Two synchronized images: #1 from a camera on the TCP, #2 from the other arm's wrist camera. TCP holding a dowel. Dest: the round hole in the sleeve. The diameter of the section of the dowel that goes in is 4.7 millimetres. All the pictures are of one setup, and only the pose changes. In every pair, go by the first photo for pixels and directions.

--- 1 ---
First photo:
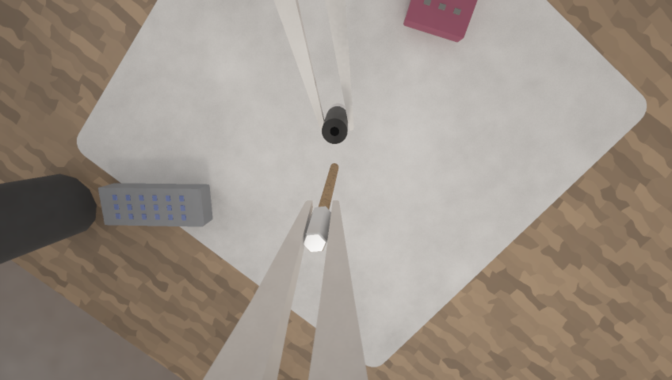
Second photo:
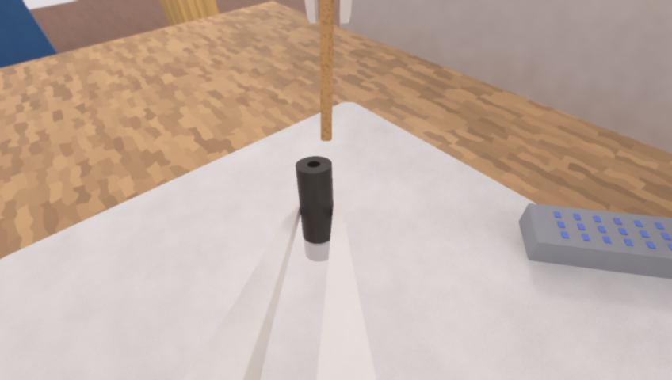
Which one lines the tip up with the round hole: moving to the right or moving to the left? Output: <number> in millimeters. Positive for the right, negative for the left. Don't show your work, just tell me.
-3
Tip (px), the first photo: (334, 167)

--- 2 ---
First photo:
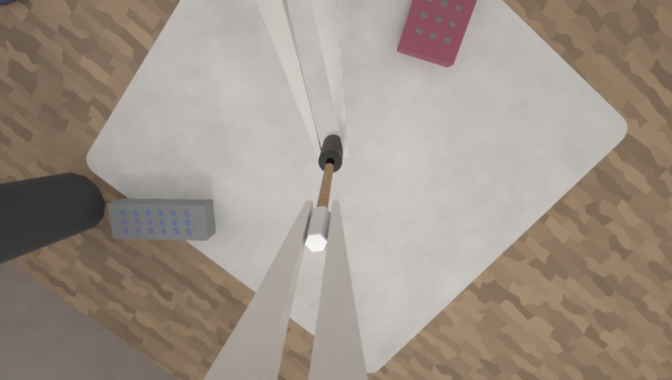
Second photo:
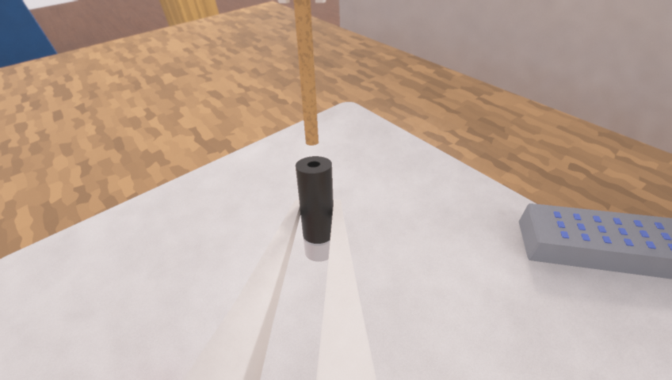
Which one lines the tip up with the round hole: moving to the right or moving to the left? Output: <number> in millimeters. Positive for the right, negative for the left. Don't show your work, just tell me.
0
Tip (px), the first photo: (329, 167)

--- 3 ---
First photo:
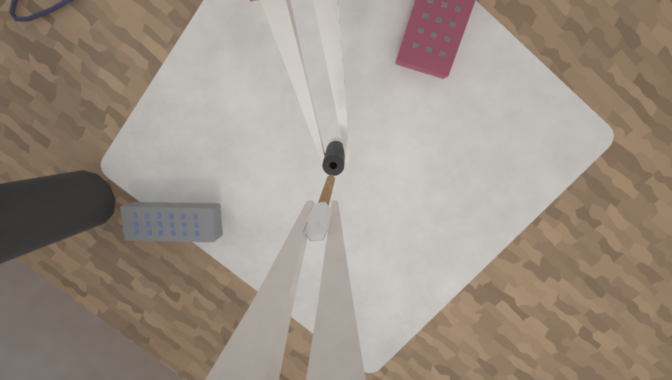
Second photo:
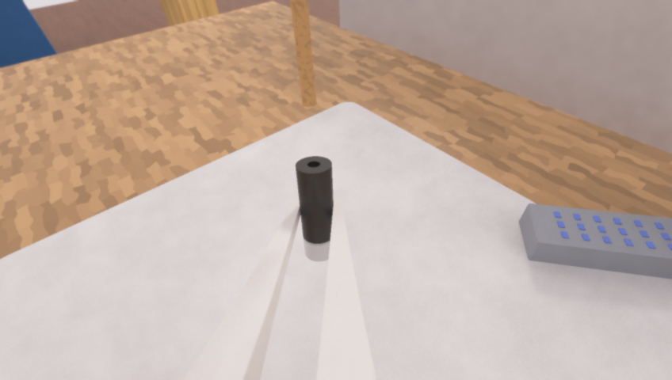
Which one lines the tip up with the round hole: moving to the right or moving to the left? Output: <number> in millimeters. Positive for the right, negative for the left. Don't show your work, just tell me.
0
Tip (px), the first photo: (330, 179)

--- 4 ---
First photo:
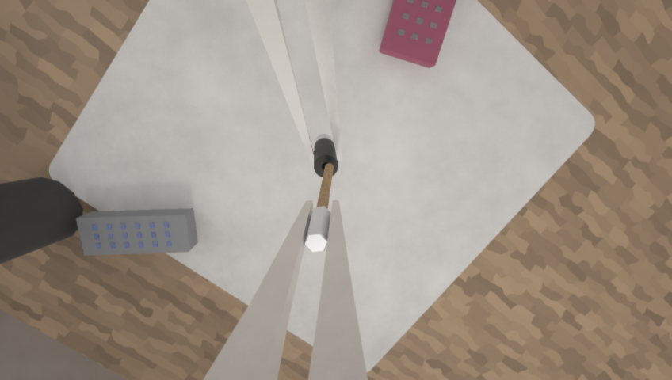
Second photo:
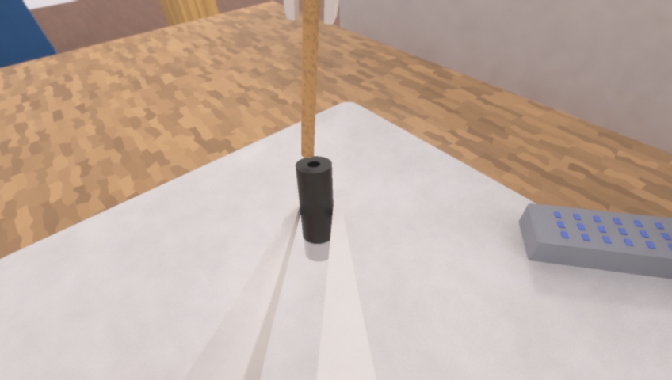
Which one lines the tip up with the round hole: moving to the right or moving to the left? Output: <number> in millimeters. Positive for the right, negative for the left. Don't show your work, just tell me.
-2
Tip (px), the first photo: (329, 167)
